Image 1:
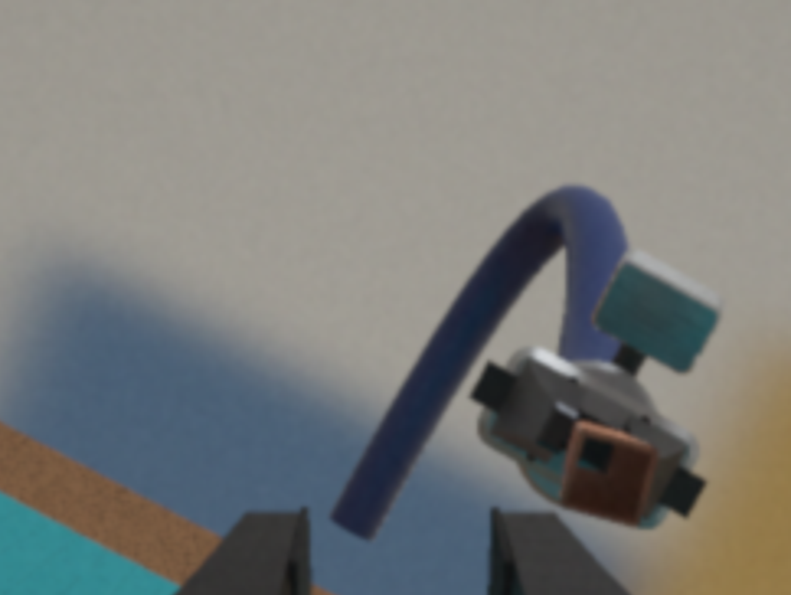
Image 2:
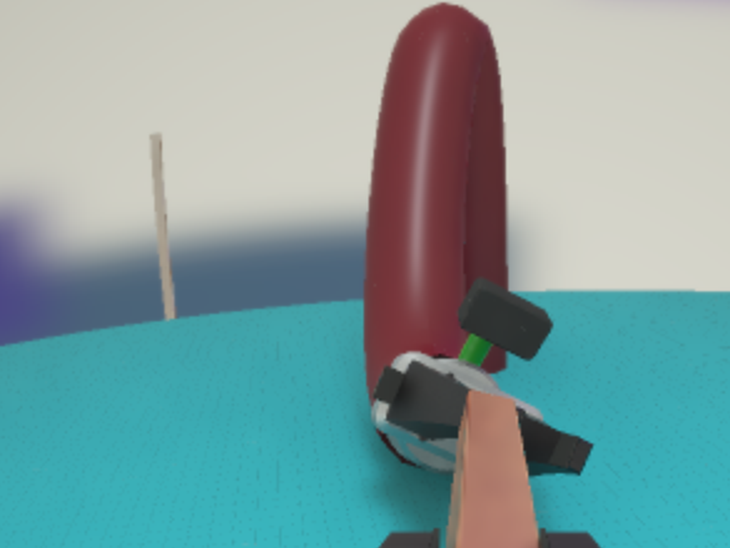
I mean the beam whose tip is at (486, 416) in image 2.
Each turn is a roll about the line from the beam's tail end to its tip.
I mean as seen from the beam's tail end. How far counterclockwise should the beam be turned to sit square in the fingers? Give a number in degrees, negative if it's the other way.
14
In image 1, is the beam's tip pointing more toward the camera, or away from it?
toward
